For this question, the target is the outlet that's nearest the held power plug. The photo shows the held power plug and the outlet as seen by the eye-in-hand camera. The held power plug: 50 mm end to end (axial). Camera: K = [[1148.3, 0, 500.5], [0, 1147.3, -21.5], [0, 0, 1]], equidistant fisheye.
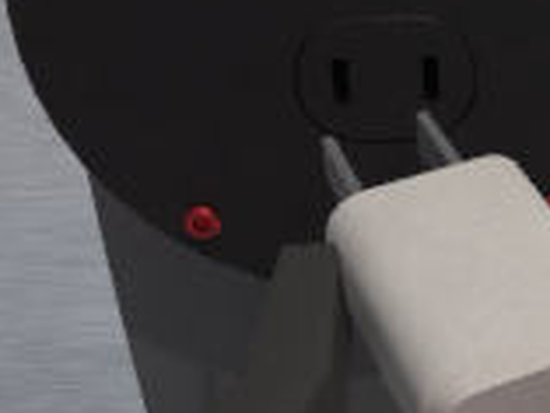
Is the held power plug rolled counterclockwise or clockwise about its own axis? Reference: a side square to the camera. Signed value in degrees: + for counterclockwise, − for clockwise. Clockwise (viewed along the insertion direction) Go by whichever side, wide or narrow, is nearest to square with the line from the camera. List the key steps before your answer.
Across its leading end, its midline runs from [323, 156] to [426, 129]
Square to the camera, that would run from [328, 171] to [422, 114]
So it's rolled about 20° clockwise
Answer: -20

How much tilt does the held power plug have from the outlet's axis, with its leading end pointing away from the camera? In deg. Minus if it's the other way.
-1

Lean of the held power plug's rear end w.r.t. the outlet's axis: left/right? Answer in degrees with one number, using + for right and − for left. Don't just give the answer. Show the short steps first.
Leading end at [375, 142]
30 mm back along its center line: [466, 287]
If it were straight, that would be at [370, 291]
The difference has a component of 96.7 px right
At about 9.27 px/mm, that's 96.7 / 9.27 = 10.4 mm
Its rear end leans asin(10.4 / 30) = 20° that way, so its leading end points left
Answer: 20
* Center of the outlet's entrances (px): [385, 80]
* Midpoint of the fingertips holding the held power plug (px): [482, 281]
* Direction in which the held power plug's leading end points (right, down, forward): [-0.41, -0.41, 0.81]
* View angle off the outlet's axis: 29°
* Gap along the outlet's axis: 16.4 mm
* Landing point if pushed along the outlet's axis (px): [378, 81]
